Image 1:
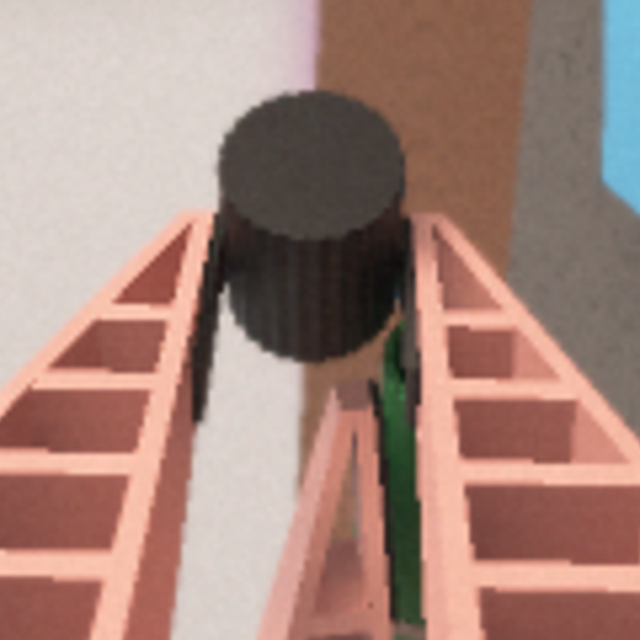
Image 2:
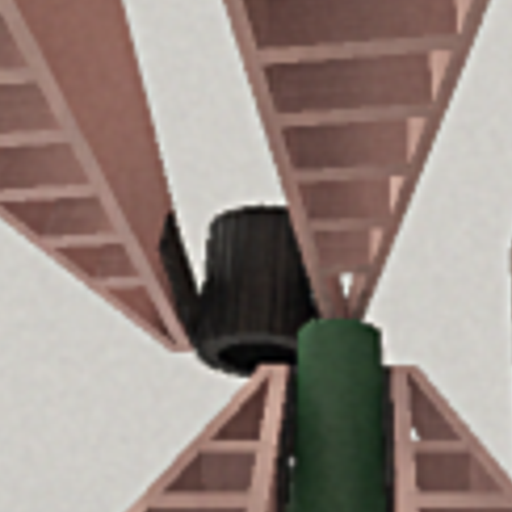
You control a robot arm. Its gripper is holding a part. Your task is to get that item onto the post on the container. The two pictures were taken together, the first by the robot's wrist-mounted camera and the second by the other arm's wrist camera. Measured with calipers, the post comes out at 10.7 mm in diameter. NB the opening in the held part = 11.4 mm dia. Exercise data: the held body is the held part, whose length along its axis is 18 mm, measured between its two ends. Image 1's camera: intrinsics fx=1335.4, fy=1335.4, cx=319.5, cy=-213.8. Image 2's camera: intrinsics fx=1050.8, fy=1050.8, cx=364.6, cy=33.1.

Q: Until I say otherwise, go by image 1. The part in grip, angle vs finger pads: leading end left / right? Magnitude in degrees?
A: 0 deg
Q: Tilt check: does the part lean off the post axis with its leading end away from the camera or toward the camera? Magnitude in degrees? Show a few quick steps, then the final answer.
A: If it were straight, the part would be seen about 35° from end-on
It's seen about 35° from end-on
Its rear end leans 35 - 35 = 0°
Answer: 0 deg
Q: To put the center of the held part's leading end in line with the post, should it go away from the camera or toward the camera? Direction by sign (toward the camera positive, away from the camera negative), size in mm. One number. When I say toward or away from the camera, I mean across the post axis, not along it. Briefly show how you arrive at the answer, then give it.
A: Image 1: leading end at (312,284), post at (439,357)
Image 2: leading end at (259,357), post at (340,333)
Let g be the gap along the axis, d the offset away from image 1's camera, and s the offset to the right in image 1
s ≈ -12.4 mm
In image 1 it looks 5.1 mm out along the axis: 0.54 g + 0.84 d + 0.07 s = 5.1
In image 2 it looks -3.2 mm out along the axis: 0.93 g - 0.35 d + 0.07 s = -3.2
Solving: g = 0.1 mm, d = 7.0 mm
Answer: 7.0
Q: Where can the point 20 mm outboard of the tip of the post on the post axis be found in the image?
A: (450,221)
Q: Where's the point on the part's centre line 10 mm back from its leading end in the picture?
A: (311,219)
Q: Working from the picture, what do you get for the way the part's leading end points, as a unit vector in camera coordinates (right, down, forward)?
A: [0.00, 0.82, 0.57]
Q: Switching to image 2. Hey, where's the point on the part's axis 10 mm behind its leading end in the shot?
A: (263,286)
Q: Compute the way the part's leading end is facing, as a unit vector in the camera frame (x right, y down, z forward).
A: [0.00, 0.80, -0.60]
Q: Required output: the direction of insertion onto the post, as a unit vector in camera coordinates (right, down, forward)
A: [0.00, 0.80, -0.60]
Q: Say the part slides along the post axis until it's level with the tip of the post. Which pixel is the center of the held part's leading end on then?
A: (259,358)
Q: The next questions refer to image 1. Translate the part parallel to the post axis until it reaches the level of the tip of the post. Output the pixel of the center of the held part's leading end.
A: (312,285)
